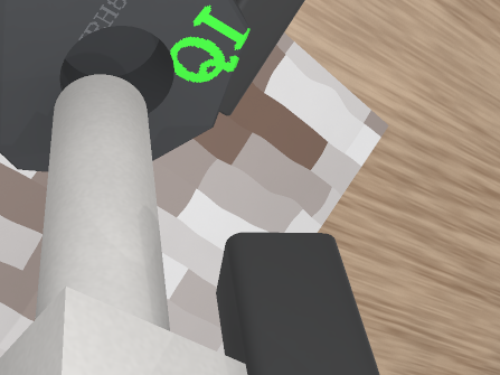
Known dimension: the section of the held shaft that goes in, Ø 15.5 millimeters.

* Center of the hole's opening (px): [117, 77]
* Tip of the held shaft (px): [100, 115]
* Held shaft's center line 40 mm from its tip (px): [101, 300]
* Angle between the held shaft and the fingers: 3°
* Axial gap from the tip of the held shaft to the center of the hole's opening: 2 mm
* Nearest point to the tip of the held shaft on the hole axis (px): [118, 83]
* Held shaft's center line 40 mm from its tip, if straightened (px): [128, 310]
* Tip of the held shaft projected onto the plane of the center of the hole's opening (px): [99, 109]
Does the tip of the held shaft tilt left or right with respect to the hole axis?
Right
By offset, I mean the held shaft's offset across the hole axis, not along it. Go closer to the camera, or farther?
Closer.
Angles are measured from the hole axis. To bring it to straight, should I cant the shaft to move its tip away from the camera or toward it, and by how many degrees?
Tip toward the camera, 4°
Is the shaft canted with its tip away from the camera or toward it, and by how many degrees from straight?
Tip away from the camera, 4°
